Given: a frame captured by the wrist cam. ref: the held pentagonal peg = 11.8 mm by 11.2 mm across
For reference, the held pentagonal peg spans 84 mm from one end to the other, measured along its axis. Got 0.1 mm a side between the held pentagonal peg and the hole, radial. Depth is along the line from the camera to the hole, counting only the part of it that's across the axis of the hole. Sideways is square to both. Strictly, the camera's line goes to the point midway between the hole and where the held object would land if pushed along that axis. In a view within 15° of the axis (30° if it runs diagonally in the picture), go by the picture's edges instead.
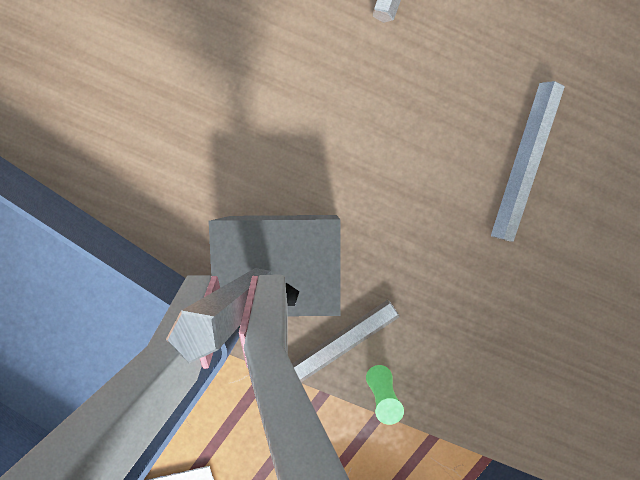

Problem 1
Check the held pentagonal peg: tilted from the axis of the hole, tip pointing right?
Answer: yes
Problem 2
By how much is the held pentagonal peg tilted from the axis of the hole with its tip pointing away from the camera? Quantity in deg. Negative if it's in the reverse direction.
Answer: 5.0
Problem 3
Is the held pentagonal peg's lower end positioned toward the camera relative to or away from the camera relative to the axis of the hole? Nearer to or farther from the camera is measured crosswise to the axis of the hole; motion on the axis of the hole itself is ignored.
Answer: toward
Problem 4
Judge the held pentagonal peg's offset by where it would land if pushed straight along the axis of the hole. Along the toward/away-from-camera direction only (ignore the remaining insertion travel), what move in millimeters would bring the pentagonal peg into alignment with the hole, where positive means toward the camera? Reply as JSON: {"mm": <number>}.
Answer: {"mm": -2.4}
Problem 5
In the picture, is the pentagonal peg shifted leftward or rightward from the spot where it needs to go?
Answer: It's shifted leftward.
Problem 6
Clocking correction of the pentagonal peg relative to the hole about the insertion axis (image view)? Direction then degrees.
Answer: CW 25.1 deg
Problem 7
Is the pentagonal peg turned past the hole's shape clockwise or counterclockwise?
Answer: counterclockwise
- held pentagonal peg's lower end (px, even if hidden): (261, 280)
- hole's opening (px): (286, 295)
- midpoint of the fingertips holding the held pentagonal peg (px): (238, 293)
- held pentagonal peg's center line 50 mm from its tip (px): (233, 303)
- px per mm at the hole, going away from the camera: 2.1
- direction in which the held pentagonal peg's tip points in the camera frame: [0.01, -0.03, 1.00]
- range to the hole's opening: 16.7 cm
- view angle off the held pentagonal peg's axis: 12.9°
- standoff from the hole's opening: 4.3 mm
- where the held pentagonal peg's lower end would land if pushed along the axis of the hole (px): (262, 277)
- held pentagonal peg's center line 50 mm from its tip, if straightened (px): (233, 318)
